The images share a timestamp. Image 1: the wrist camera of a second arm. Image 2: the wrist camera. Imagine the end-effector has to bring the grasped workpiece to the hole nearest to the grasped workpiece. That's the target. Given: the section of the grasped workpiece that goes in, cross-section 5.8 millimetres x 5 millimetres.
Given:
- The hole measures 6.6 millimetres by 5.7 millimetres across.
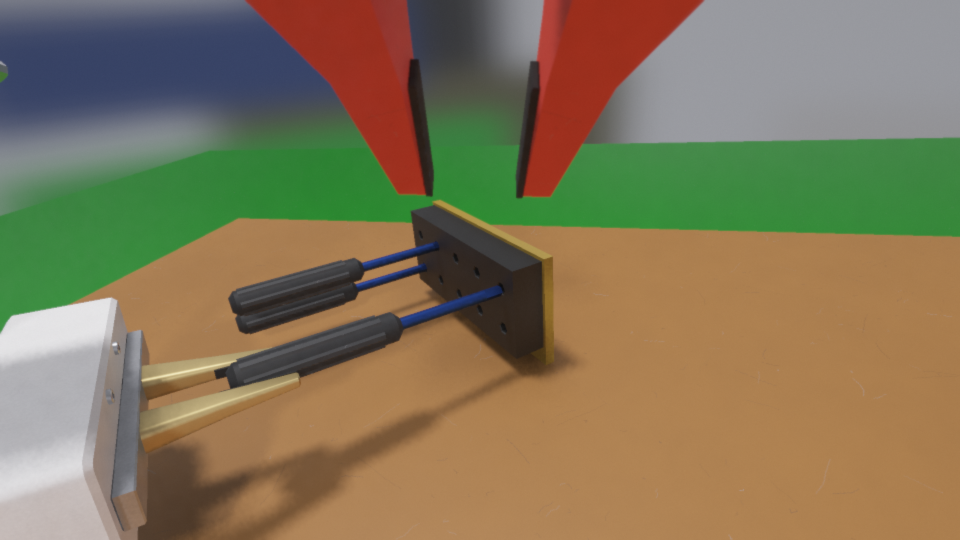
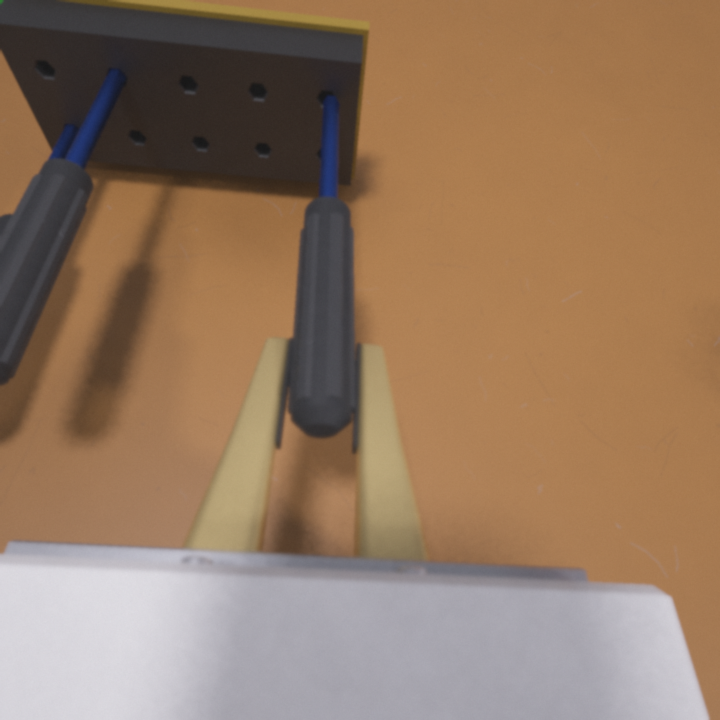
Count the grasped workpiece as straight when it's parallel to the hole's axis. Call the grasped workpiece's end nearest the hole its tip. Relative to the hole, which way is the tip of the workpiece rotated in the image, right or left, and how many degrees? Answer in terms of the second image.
Left, 2 degrees
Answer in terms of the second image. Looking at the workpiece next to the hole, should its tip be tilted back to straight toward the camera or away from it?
Its tip should be tilted back toward the camera.
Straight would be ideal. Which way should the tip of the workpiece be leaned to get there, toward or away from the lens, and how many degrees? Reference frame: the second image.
Toward the lens, 2°
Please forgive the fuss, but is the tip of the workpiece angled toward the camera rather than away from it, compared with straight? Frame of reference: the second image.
No
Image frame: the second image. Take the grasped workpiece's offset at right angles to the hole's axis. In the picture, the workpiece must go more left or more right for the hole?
More left
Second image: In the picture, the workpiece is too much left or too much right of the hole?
Too much right
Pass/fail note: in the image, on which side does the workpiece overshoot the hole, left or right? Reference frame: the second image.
Right
